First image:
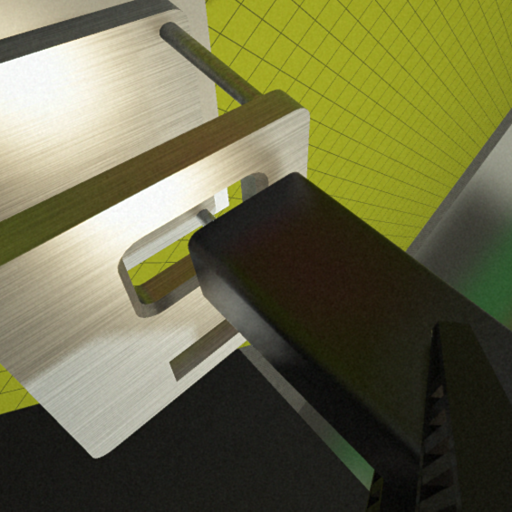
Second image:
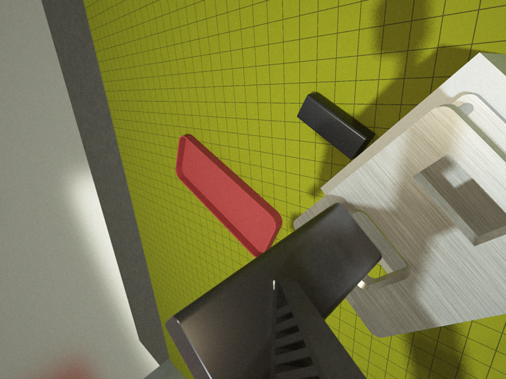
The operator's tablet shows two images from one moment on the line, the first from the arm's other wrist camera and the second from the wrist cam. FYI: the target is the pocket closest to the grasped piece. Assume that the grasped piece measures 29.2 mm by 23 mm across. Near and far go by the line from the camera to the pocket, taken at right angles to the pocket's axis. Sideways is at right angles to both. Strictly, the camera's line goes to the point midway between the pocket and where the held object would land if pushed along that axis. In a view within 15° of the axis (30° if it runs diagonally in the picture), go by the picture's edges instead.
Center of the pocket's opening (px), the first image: [204, 244]
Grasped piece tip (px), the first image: [252, 233]
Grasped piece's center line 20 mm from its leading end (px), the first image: [312, 285]
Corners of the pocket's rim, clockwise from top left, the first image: [123, 255], [260, 173], [263, 237], [148, 316]
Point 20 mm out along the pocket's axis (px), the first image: [264, 305]
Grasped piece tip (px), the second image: [344, 237]
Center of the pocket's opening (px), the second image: [361, 251]
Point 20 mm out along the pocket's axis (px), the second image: [340, 273]
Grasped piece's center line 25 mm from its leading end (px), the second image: [308, 267]
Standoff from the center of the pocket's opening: 4.3 mm
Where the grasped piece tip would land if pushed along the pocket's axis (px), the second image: [348, 233]
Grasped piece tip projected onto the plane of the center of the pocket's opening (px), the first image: [240, 222]
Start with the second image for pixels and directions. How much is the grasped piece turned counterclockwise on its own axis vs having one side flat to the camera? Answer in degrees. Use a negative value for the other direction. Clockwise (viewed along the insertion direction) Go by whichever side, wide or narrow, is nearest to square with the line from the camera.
-7
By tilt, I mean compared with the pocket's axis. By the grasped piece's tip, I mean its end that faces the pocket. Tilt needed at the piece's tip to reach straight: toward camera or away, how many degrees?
Away, 7°
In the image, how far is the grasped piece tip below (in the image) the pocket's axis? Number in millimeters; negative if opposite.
-9.1
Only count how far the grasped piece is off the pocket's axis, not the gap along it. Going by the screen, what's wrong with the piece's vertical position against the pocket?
It's high
